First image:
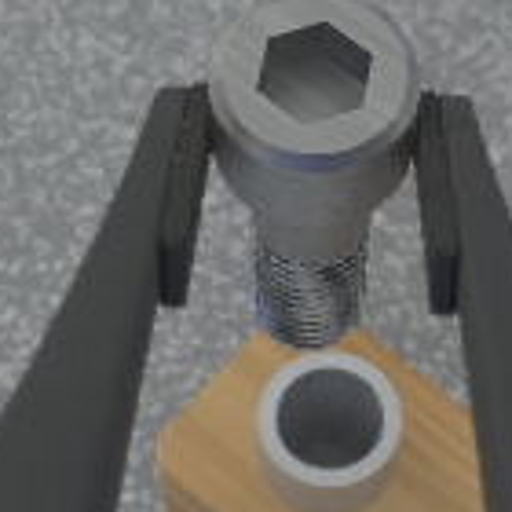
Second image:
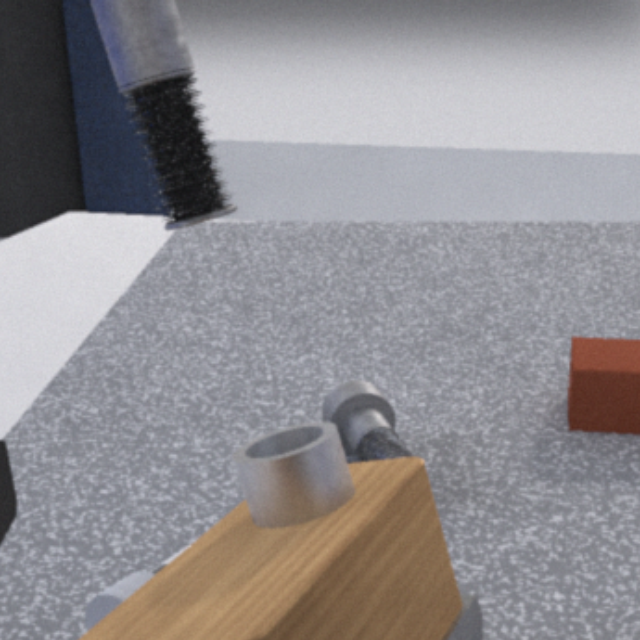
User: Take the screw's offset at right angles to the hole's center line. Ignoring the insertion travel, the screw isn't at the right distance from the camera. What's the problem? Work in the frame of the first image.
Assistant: It's too close to the camera.
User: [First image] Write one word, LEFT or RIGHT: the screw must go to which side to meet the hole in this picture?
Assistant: RIGHT
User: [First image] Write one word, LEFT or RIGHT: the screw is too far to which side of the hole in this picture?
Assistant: LEFT
